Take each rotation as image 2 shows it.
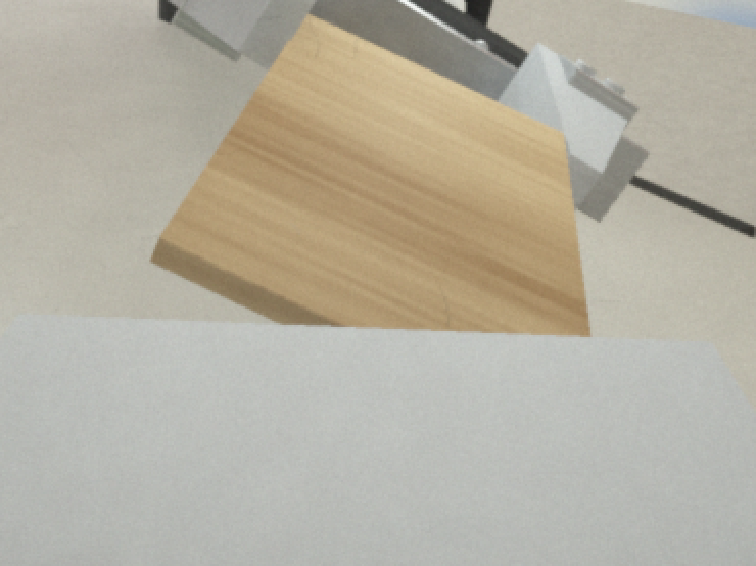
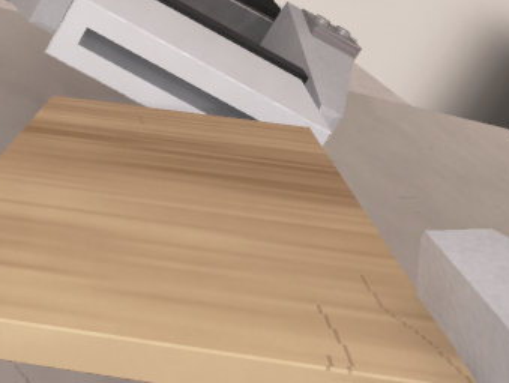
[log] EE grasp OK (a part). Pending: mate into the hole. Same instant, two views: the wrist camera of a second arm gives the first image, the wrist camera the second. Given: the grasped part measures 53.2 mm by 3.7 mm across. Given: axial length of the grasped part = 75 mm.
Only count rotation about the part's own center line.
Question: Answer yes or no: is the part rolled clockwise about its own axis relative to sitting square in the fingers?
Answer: yes
